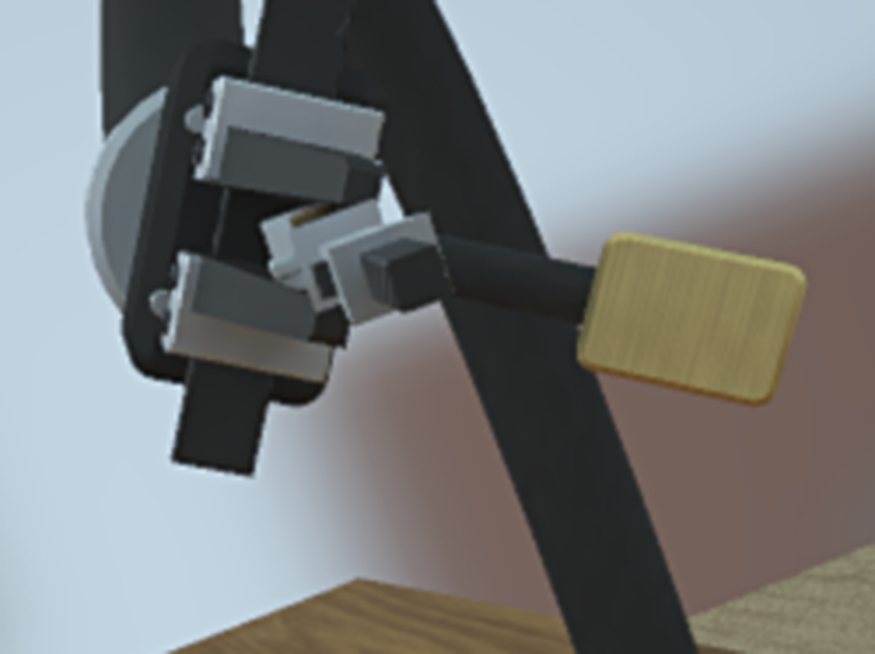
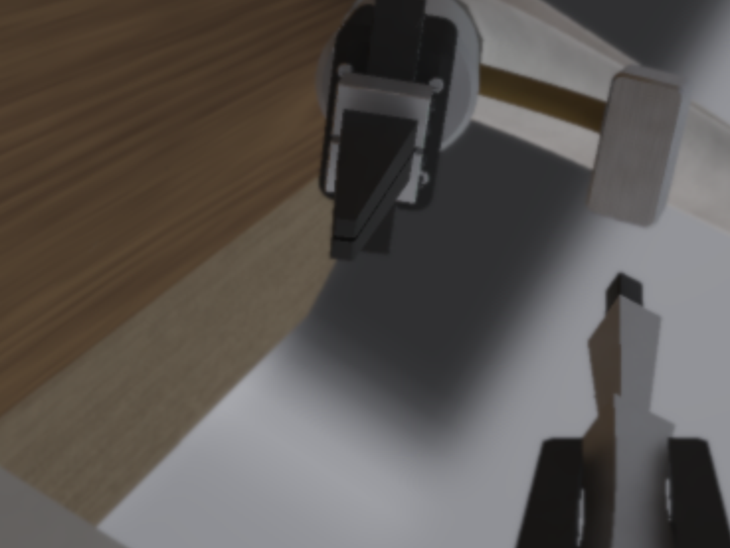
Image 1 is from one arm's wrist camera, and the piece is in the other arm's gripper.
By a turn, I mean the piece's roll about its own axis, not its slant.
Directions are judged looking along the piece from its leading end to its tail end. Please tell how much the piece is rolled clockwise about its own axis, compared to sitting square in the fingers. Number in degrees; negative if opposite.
-32
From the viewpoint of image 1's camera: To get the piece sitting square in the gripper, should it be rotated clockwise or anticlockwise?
clockwise
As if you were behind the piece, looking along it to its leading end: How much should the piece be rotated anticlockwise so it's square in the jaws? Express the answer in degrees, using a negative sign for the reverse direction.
32
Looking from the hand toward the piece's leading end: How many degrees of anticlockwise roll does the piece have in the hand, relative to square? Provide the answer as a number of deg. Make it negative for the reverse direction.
-32
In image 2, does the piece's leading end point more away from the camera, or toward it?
away
